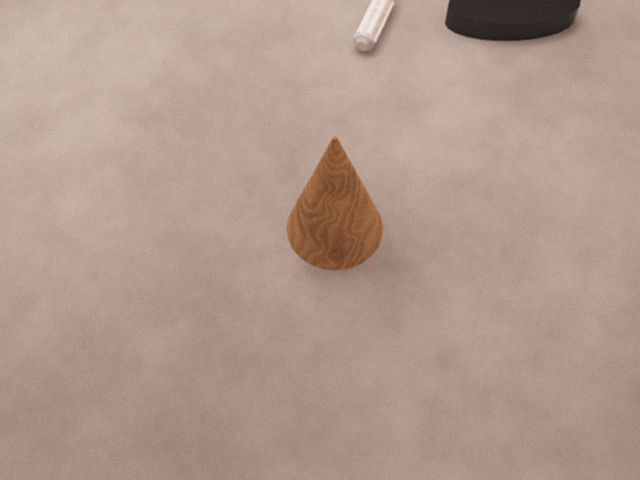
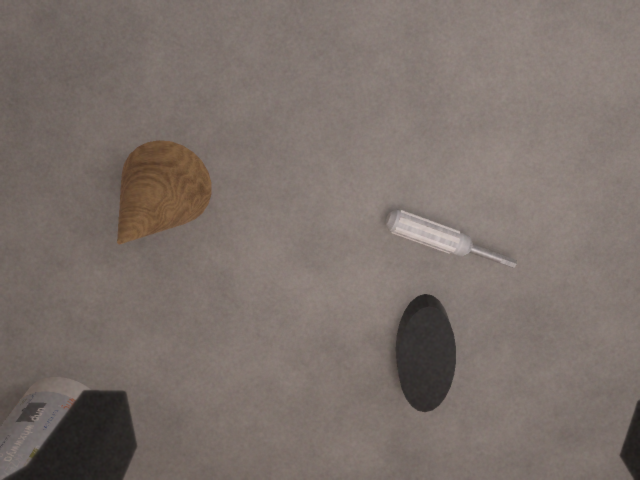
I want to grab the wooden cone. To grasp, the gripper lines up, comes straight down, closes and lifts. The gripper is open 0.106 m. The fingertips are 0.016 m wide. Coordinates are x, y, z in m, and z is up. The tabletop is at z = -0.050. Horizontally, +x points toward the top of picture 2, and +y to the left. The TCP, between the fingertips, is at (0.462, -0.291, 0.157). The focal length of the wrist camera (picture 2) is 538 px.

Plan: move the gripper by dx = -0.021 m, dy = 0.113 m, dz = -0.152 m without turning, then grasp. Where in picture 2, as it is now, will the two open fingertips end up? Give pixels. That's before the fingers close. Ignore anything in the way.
(16, 221) and (230, 223)

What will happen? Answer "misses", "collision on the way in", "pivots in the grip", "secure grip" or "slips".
secure grip
